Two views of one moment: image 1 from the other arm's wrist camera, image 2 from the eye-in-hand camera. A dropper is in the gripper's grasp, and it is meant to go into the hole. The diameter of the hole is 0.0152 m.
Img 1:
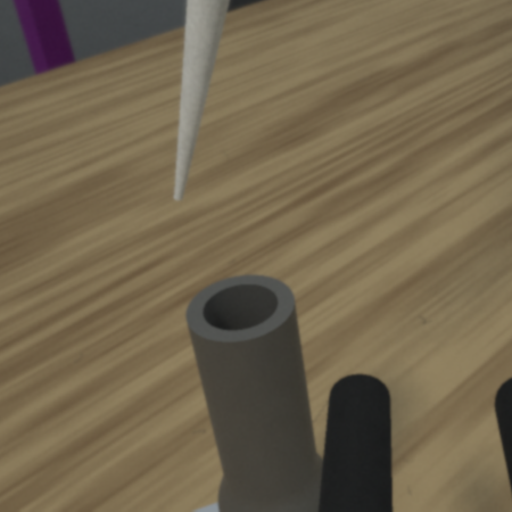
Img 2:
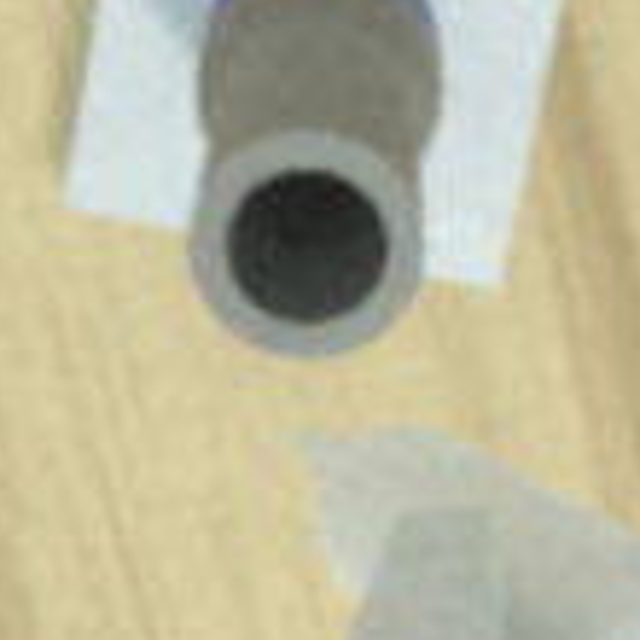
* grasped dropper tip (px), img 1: (178, 198)
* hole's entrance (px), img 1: (240, 306)
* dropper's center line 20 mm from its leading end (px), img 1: (193, 97)
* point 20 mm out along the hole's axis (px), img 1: (224, 222)
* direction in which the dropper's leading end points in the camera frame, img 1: [-0.26, 0.81, 0.53]
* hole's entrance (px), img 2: (306, 247)
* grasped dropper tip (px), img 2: (300, 437)
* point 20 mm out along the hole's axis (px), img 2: (301, 318)
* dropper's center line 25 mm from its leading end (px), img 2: (350, 475)
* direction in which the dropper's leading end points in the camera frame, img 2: [-0.17, 0.00, 0.99]
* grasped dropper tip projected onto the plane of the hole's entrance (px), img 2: (308, 325)
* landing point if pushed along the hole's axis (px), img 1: (205, 320)
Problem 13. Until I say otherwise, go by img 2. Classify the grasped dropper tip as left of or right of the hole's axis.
right
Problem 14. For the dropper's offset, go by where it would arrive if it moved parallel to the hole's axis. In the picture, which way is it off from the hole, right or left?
right
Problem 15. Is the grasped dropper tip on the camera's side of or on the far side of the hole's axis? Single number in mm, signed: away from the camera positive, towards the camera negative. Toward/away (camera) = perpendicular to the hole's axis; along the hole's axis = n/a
7.6
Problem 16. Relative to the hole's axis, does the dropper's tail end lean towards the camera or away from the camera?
towards
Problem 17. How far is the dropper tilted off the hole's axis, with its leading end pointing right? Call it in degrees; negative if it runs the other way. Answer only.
-9
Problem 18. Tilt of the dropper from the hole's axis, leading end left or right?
left
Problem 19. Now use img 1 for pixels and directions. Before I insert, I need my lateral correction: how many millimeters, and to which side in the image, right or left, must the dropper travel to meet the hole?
7.2 mm, right
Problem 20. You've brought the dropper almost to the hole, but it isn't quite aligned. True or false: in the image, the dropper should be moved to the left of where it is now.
False
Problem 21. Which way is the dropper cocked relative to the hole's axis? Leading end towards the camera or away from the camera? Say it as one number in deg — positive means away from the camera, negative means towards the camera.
5
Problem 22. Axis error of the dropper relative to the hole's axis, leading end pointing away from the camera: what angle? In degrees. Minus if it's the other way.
5
